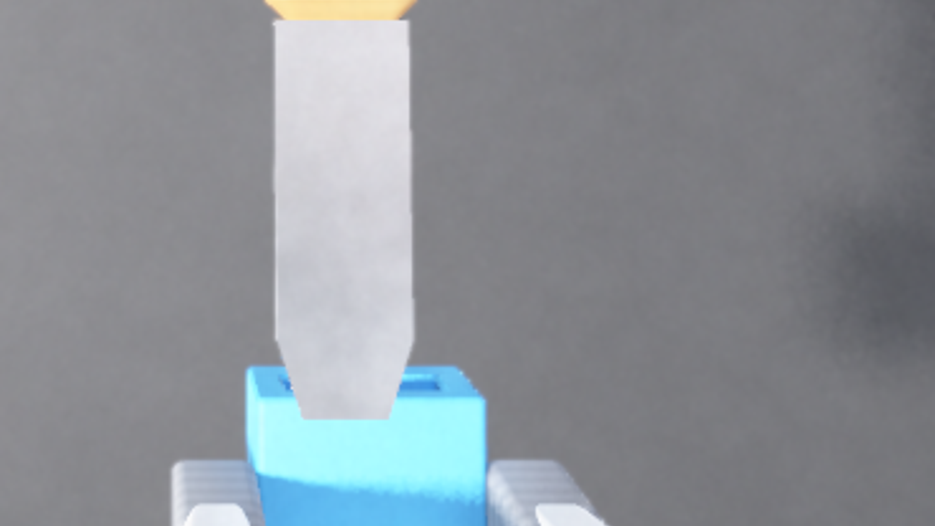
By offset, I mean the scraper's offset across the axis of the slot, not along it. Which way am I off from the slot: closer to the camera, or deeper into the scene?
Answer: Closer to the camera.

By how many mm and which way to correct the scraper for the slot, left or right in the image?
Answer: 1.8 mm right
